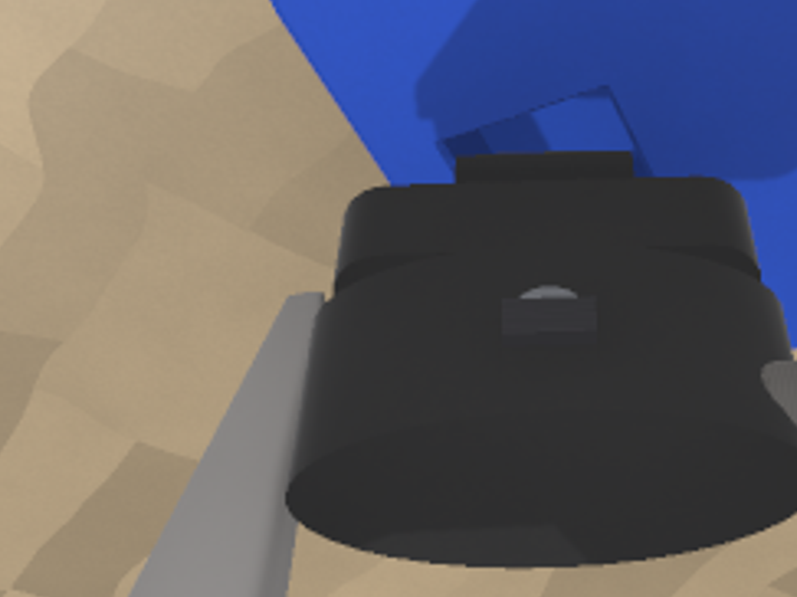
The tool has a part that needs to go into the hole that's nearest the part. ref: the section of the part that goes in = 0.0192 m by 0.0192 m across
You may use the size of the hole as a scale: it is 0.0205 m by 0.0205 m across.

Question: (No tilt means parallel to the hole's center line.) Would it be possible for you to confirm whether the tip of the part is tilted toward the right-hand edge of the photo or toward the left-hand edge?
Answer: It is tilted toward the left-hand edge.
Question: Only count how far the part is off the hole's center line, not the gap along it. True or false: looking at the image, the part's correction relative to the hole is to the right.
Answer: True
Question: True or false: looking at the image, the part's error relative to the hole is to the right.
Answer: False
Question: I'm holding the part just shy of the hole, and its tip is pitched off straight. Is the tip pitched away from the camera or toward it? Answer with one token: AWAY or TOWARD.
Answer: AWAY
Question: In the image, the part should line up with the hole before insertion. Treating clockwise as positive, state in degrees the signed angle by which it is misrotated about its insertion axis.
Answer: +22°
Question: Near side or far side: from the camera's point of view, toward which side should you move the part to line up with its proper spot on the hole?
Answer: Far side
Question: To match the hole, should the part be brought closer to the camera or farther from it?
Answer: Farther
